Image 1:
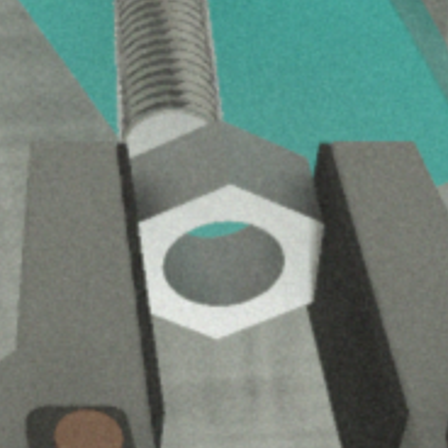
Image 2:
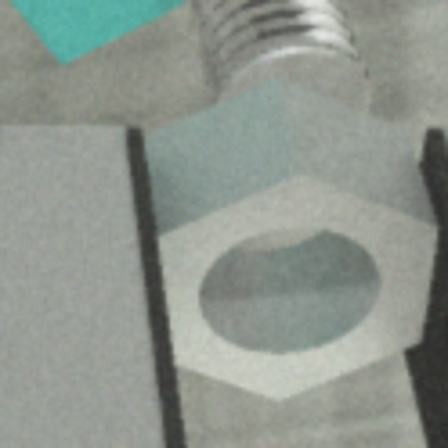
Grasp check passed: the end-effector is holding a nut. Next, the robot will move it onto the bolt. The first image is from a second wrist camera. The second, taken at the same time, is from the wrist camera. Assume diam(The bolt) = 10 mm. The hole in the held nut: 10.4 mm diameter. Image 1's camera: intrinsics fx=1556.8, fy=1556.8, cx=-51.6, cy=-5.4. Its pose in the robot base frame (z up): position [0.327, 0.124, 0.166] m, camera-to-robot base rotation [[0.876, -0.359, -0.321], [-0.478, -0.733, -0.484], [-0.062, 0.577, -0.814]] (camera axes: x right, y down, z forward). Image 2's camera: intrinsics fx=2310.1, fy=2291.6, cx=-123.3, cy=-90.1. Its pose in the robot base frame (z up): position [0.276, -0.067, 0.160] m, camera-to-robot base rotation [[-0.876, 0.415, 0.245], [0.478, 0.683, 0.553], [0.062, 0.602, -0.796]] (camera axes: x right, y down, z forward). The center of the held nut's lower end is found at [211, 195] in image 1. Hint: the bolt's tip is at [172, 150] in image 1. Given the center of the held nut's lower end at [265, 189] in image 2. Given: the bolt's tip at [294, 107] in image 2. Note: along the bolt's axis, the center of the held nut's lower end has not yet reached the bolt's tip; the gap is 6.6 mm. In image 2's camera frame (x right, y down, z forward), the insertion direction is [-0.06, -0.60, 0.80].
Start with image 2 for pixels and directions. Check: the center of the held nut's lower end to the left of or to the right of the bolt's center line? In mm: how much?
left, 3 mm

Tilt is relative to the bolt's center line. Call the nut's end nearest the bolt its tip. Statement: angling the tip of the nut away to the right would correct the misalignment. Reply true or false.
false

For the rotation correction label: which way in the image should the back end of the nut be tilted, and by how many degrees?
Right, 2°
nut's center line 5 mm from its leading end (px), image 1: [218, 235]
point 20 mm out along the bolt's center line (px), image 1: [186, 309]
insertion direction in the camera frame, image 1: [0.06, -0.58, 0.81]
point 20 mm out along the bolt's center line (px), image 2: [369, 347]
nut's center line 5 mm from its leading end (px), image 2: [279, 248]
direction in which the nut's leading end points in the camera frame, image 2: [-0.02, -0.59, 0.80]
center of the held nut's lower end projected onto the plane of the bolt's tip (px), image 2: [245, 116]
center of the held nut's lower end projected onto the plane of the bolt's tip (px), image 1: [206, 147]
